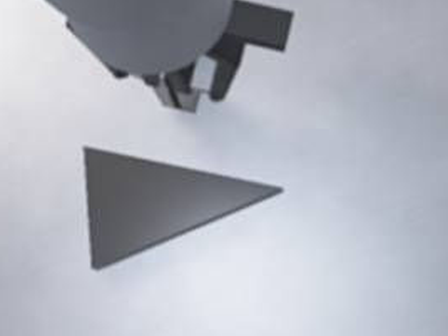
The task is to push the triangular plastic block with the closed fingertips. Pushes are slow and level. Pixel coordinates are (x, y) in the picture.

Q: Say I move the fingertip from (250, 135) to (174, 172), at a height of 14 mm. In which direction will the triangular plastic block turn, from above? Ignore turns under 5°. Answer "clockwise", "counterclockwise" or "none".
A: none
